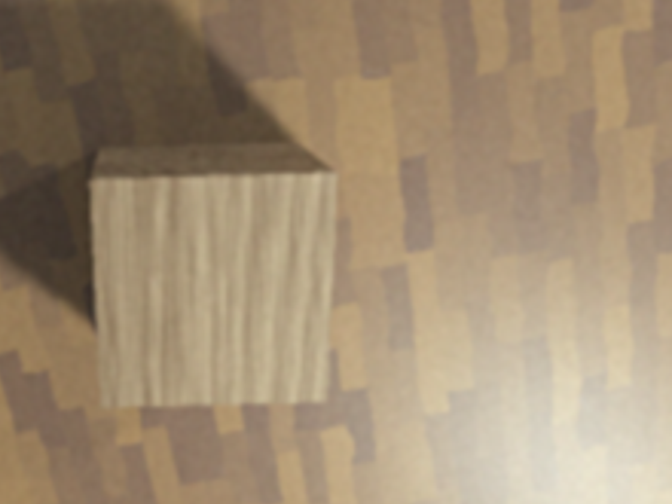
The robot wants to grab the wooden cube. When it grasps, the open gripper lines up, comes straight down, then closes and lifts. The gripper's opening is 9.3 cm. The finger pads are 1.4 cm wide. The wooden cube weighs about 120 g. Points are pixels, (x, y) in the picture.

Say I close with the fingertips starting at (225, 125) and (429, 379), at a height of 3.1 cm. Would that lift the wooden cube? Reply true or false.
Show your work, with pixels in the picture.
Way in: clear.
The fingers overlap it by 2.7 cm from their tips.
They meet a corner or a slope.
That's too steep for friction to hold.
Answer: false
